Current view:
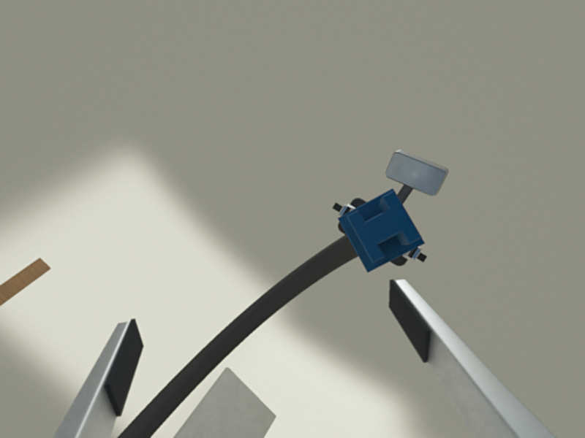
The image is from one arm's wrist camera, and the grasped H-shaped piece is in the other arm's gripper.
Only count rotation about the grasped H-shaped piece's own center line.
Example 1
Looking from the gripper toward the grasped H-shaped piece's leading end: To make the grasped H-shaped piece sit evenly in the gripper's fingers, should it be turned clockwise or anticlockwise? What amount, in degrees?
Clockwise, 30°
